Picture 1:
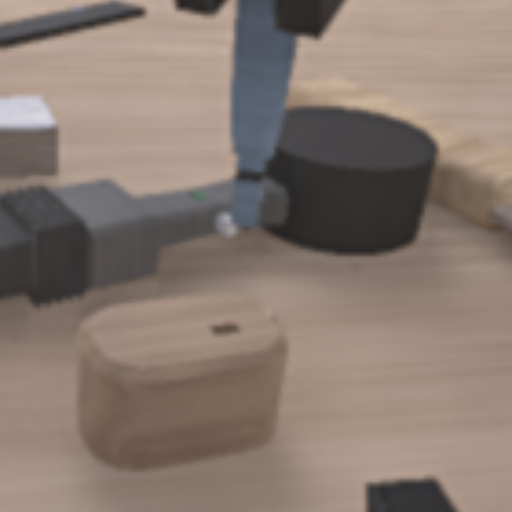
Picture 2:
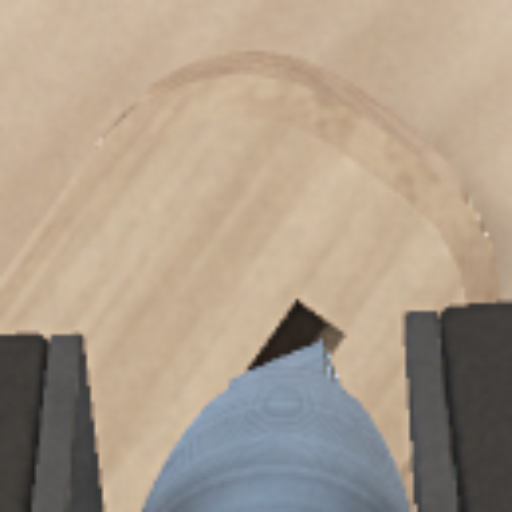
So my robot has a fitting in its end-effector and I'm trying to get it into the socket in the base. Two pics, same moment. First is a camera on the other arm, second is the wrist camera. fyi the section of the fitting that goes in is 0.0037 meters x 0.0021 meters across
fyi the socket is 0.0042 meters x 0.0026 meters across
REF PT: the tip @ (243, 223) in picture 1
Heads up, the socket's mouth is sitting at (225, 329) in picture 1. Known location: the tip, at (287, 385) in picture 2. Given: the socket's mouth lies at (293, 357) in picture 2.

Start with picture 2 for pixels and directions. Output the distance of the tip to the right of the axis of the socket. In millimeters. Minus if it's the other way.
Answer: 0.0

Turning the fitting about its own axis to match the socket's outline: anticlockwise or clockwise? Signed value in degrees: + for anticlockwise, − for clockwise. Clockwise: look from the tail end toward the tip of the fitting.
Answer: +32

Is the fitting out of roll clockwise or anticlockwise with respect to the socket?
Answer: Clockwise

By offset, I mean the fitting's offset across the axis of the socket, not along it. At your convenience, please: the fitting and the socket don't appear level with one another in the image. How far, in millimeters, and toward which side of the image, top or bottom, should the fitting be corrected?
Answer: Toward the bottom, 1.9 mm

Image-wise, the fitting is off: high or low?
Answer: High
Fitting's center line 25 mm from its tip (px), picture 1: (265, 41)
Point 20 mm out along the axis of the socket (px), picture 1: (239, 205)
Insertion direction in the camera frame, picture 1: [-0.07, 0.84, 0.53]
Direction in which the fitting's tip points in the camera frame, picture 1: [-0.07, 0.84, 0.53]
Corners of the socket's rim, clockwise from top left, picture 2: (296, 299), (346, 334), (289, 415), (239, 379)
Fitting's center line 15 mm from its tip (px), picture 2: (280, 472)
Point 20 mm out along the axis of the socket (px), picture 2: (285, 455)
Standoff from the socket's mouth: 16.6 mm
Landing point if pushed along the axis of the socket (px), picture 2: (293, 313)
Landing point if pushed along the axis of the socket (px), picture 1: (232, 324)
